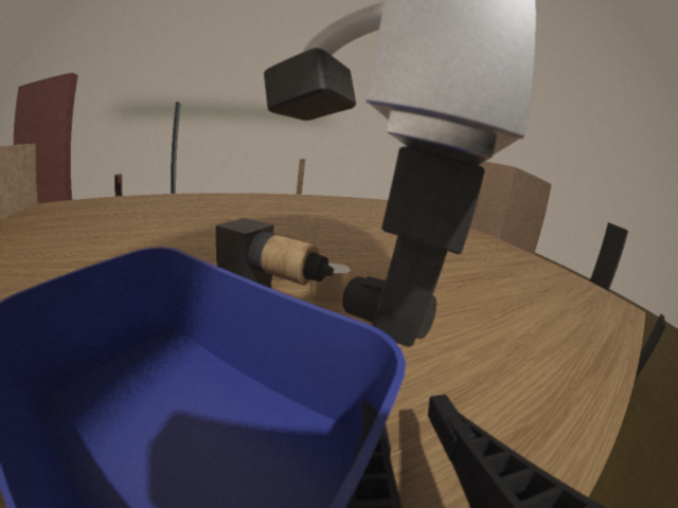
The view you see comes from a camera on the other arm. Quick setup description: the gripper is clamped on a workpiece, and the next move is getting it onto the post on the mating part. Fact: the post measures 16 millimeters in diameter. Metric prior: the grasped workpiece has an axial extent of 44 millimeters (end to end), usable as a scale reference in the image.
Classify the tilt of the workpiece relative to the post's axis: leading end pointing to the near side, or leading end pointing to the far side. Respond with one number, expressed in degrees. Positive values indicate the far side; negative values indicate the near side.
21
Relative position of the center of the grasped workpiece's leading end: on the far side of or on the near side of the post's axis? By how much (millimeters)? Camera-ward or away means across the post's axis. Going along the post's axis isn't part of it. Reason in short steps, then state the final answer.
Leading end at [354, 295], post at [332, 272]
Gap along the axis ≈ 14.6 mm
Pushed straight on, it lands at [330, 287]
Its miss has a component of 3.2 px to the far side
Scale that way ≈ 0.61 px/mm
Offset = 3.2 / 0.61 = 5.2 mm
Answer: Far side, 5.2 mm
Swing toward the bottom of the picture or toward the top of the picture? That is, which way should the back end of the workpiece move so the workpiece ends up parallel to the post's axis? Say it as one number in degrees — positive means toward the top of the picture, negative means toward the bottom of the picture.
0
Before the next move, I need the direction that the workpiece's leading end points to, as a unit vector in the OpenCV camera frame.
[-0.74, -0.16, 0.65]
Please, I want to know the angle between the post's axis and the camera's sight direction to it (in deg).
70°
